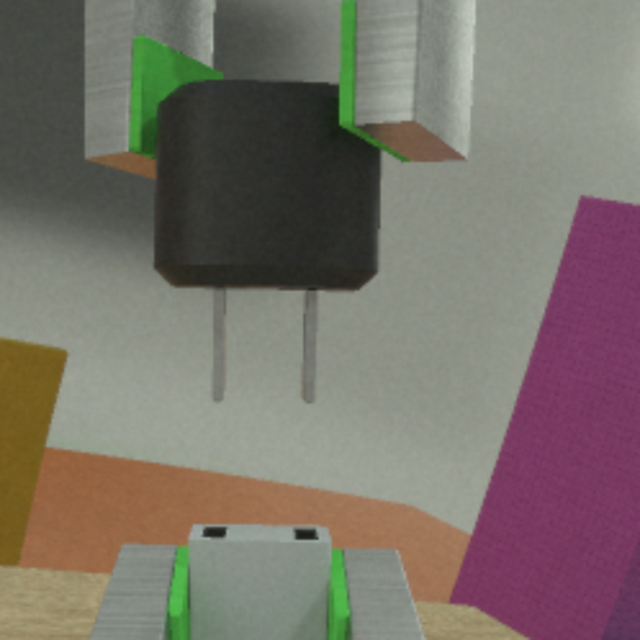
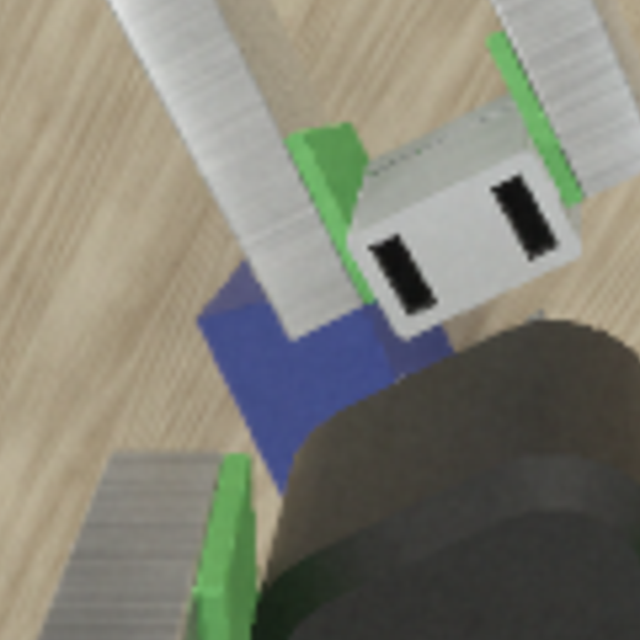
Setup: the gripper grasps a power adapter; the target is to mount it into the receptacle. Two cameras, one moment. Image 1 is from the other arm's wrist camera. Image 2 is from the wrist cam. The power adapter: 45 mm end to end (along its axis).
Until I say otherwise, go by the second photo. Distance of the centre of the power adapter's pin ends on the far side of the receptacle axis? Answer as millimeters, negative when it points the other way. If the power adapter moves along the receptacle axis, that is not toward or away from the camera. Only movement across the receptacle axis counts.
4.7
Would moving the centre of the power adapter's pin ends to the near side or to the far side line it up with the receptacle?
Near side
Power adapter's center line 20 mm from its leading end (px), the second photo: (478, 477)
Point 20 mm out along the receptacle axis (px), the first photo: (263, 389)
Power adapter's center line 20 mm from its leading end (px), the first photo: (266, 260)
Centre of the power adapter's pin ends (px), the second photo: (485, 373)
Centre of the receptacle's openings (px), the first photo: (260, 532)
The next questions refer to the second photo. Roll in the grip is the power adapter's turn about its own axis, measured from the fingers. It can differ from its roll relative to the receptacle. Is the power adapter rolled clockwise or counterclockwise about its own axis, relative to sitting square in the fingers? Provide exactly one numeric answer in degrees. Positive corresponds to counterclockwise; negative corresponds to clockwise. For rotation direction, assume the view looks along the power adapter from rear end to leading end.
29
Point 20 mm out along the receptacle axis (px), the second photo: (454, 328)
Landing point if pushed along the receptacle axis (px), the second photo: (491, 296)
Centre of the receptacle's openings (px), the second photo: (464, 246)
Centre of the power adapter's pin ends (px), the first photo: (263, 400)
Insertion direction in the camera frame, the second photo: [-0.01, -0.52, 0.85]
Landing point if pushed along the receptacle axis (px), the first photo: (260, 525)
